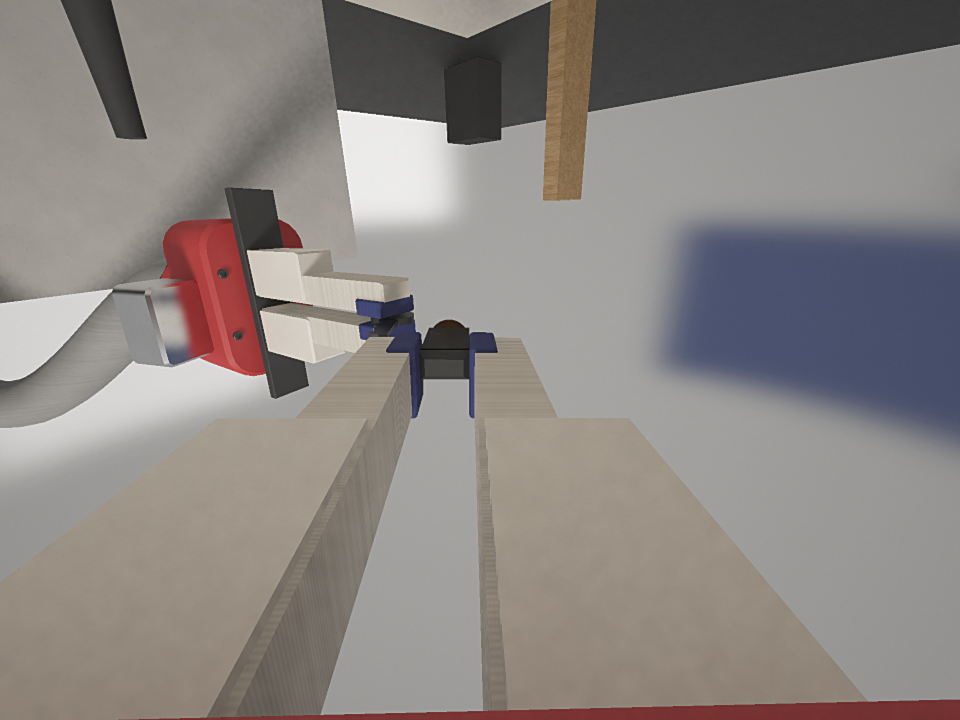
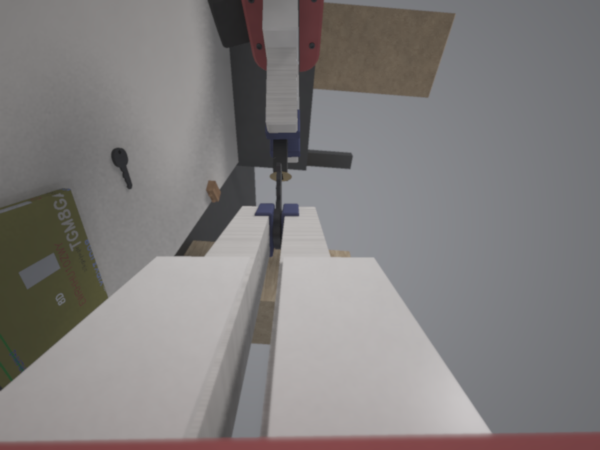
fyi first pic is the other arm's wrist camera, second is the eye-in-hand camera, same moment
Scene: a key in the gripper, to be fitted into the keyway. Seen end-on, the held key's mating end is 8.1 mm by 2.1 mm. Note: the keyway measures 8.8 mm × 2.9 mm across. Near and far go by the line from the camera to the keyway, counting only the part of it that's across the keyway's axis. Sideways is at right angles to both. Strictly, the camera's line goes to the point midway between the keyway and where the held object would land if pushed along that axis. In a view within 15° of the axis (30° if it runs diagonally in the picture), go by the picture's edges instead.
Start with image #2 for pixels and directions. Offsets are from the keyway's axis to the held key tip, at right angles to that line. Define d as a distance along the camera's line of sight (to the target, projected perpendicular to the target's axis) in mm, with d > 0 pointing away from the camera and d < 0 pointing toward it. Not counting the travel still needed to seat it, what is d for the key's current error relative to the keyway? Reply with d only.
-28
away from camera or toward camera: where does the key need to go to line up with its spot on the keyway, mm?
away from camera, 28 mm
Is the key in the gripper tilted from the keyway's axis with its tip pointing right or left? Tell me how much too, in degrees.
0°
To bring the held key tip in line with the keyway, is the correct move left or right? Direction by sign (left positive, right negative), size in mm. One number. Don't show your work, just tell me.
-1
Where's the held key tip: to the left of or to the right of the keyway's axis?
Left
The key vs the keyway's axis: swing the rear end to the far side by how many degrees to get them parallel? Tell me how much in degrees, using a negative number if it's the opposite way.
0
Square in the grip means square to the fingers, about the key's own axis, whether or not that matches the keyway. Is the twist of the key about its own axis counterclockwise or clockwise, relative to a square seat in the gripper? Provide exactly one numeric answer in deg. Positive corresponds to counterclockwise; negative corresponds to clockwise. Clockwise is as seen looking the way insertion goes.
+3
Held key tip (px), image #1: (375, 337)
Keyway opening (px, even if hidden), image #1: (449, 338)
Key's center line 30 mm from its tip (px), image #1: (390, 319)
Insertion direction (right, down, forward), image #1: [0.03, 0.32, -0.95]
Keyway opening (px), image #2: (280, 176)
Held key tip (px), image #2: (279, 163)
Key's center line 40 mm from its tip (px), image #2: (278, 241)
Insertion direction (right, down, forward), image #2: [-0.02, -0.97, 0.25]
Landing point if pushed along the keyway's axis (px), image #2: (279, 152)
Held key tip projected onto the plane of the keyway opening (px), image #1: (370, 341)
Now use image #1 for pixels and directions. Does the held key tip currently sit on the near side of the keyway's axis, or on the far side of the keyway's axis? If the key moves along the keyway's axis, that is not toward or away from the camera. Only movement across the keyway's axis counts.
Far side
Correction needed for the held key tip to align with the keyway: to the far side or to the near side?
Near side
